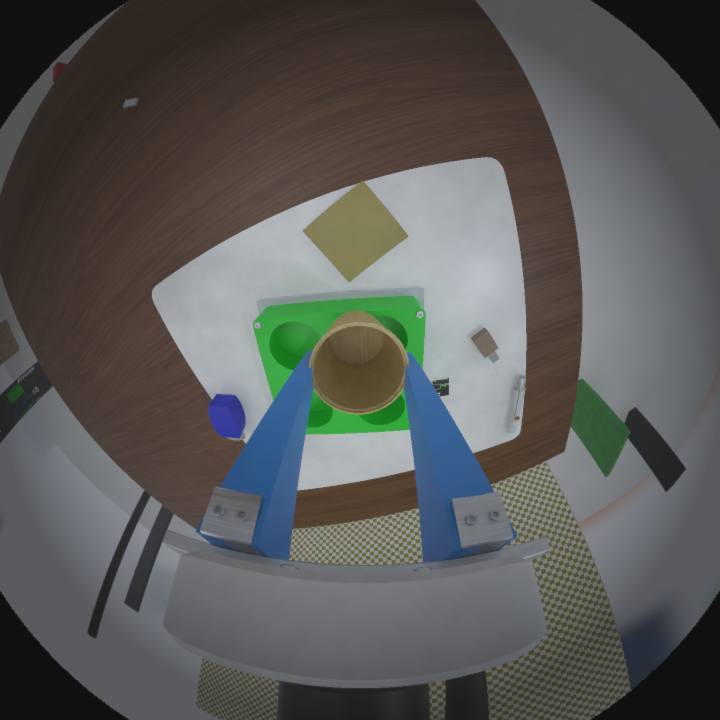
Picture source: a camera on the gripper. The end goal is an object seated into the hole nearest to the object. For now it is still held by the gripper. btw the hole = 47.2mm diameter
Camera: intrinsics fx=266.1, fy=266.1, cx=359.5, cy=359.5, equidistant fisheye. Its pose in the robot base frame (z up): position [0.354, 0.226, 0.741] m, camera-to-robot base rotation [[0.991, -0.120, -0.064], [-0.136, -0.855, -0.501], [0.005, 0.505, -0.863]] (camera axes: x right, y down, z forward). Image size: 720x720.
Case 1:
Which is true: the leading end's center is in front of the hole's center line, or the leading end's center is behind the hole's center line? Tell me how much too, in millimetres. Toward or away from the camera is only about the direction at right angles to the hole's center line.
7.2 mm in front
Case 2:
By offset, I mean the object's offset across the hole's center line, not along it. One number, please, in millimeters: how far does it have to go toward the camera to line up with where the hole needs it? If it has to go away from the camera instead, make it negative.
-7.2 mm
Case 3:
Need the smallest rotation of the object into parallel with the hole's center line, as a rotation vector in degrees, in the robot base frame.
[9, -3, 0]
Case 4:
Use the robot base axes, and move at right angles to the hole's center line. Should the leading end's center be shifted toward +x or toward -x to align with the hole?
+x
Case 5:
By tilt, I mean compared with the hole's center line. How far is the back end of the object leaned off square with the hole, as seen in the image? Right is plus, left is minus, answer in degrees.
3°
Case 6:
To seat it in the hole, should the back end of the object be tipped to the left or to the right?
left
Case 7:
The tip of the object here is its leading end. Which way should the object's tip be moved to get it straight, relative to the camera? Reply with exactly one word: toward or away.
toward
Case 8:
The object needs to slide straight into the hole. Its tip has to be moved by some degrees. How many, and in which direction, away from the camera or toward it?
9 degrees, toward the camera.
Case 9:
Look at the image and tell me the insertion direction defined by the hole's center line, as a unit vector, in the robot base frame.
[0.00, 0.00, -1.00]
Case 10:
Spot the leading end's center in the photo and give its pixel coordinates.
[356, 338]
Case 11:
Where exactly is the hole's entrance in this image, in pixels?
[379, 342]
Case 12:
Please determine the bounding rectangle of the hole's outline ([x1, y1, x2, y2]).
[350, 315, 407, 366]
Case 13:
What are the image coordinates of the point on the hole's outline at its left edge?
[351, 344]
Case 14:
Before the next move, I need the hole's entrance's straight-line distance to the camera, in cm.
21.9 cm
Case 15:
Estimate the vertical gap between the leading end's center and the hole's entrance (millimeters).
4.6
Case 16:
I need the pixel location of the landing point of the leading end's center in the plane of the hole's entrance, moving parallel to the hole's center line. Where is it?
[356, 335]
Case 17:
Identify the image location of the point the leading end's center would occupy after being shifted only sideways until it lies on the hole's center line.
[379, 344]
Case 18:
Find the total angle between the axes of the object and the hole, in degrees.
9
